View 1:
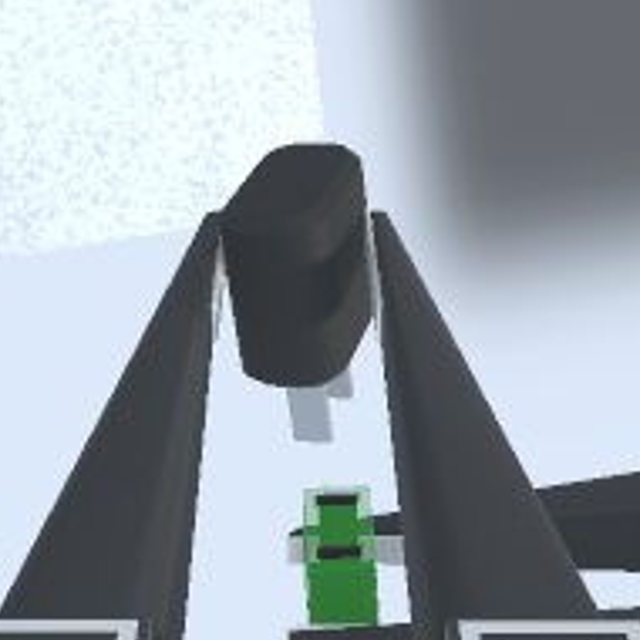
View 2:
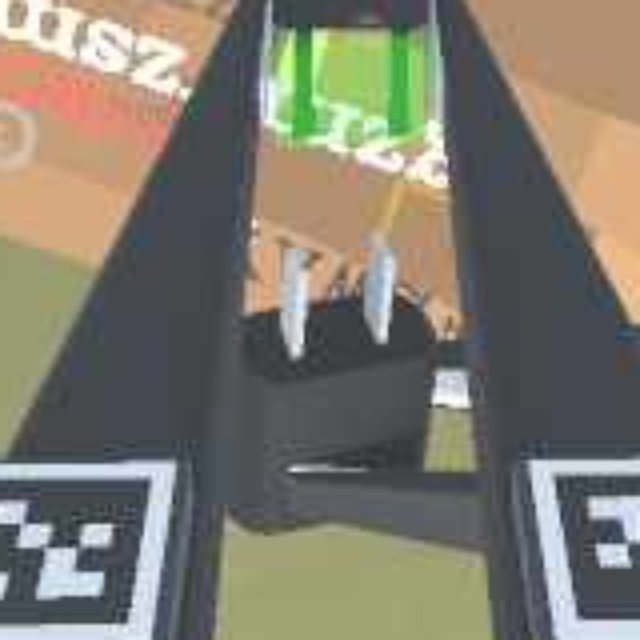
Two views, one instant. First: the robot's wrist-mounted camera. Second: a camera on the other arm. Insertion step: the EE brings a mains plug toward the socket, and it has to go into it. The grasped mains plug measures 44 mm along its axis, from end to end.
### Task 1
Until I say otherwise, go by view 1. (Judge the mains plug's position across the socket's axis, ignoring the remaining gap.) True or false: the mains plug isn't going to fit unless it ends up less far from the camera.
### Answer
True

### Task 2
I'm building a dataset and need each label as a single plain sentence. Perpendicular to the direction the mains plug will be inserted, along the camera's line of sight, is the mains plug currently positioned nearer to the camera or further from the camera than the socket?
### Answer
It is positioned further from the camera.

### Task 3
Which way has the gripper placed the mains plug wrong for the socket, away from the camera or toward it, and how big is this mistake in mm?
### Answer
Away from the camera, 1.6 mm.

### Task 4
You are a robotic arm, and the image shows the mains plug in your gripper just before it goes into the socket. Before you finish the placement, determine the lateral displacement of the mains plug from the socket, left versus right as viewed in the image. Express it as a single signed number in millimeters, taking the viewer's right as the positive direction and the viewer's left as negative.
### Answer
-1.0 mm

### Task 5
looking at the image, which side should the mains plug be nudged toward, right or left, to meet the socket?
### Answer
right

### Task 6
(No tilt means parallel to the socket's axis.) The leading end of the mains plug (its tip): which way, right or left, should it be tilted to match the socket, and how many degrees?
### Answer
Left, 3.7°

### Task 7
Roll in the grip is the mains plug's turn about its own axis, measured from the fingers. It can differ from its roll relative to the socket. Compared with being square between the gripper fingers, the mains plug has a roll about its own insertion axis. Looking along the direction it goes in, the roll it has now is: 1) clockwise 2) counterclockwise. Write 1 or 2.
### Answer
1

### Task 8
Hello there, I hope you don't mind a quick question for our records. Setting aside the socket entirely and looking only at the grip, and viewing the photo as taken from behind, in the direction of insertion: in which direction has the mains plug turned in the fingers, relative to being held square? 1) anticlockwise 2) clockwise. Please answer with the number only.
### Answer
2

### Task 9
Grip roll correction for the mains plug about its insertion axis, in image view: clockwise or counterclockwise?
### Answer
counterclockwise

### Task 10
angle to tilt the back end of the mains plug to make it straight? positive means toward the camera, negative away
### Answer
+4.6°

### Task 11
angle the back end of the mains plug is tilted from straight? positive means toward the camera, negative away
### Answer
-4.6°

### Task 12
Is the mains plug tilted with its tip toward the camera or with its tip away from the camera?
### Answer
It's tilted 4.6° with its tip toward the camera.

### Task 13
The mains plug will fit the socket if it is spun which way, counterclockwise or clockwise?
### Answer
counterclockwise
